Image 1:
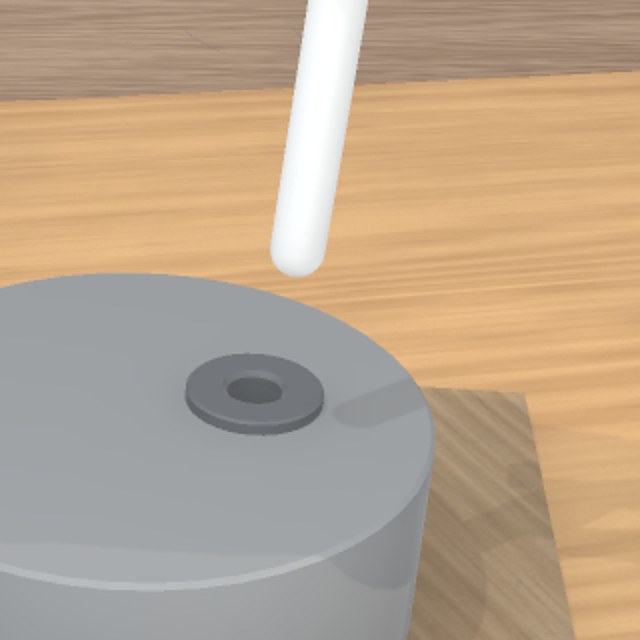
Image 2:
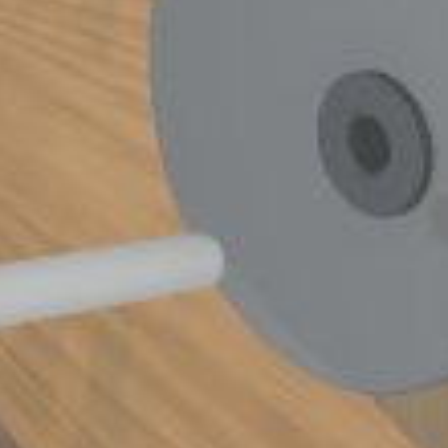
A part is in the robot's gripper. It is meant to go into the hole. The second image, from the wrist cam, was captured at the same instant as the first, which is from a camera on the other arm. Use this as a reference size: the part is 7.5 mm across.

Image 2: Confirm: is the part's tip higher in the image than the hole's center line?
No
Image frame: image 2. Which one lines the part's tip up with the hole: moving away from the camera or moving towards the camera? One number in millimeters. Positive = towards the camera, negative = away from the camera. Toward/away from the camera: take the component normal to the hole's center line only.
4.7
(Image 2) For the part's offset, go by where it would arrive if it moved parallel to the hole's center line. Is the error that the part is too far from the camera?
Yes
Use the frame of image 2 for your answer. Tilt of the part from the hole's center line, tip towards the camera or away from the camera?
Away
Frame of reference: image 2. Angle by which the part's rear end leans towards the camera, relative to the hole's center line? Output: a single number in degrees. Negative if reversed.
7
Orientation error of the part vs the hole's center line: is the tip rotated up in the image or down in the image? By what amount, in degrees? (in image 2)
1° down
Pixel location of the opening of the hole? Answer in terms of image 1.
[255, 386]
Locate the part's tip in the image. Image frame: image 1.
[293, 274]
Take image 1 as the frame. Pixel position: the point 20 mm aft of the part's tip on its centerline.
[316, 131]
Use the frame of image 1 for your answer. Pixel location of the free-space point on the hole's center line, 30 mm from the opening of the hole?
[268, 201]
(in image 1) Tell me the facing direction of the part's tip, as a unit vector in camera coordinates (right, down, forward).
[-0.13, 0.87, 0.48]
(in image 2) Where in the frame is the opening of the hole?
[364, 145]
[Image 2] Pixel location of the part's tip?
[217, 257]
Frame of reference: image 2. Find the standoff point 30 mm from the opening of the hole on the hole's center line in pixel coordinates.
[182, 176]
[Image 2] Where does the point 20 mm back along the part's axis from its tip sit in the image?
[95, 278]
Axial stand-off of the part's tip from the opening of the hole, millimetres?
24.8 mm
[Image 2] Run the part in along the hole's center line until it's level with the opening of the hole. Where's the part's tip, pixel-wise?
[363, 227]
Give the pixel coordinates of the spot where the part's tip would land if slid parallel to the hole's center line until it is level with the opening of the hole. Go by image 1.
[280, 428]
